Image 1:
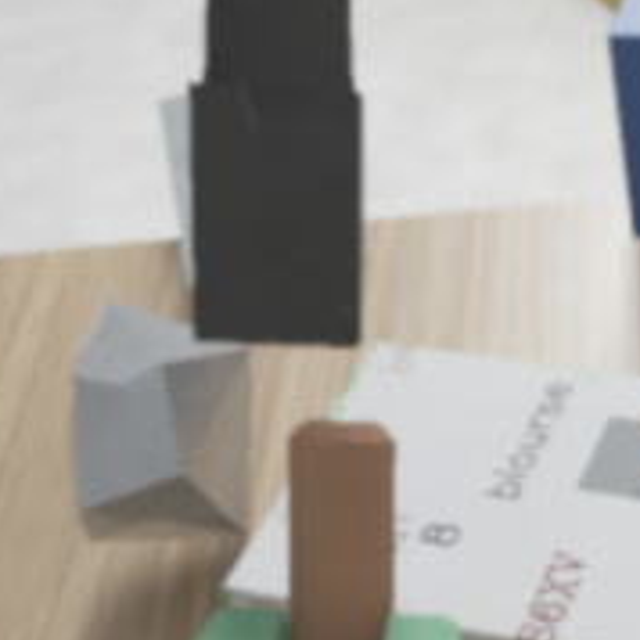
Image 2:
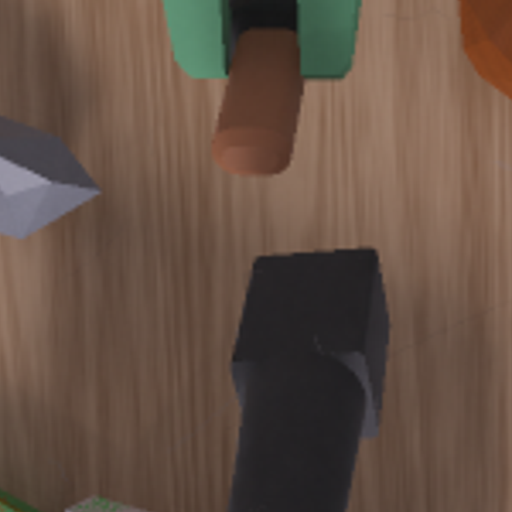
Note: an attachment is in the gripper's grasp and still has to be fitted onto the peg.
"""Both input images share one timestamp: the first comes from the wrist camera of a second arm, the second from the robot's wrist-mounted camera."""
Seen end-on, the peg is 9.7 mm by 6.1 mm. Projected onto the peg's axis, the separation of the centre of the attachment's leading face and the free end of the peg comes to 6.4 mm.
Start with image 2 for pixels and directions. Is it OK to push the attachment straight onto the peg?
Not yet. Tilt the attachment's rear end 2° further from the camera, pivoting on its leading end. Roll it 6° clockwise, as seen from its rear end. Move the attachment 11.3 mm to the left and 12.0 mm nearer to the camera. Then guide it straight on.
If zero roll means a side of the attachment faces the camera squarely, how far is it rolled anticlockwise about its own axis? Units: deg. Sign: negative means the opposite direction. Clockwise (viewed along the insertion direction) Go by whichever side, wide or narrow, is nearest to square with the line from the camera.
19
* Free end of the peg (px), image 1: (342, 421)
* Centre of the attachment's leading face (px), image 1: (281, 341)
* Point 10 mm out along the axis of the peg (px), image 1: (342, 305)
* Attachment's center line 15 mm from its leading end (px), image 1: (280, 179)
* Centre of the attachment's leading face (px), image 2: (323, 292)
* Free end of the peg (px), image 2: (250, 158)
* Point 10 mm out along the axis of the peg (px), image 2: (240, 203)
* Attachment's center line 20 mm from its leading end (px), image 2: (308, 385)
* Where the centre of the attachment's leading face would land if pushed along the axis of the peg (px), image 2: (327, 264)
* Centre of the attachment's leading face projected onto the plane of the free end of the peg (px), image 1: (281, 408)
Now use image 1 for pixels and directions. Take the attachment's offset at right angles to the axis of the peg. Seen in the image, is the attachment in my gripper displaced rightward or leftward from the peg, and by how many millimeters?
Leftward, 5.5 mm
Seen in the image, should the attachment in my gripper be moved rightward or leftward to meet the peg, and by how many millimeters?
Rightward, 5.5 mm
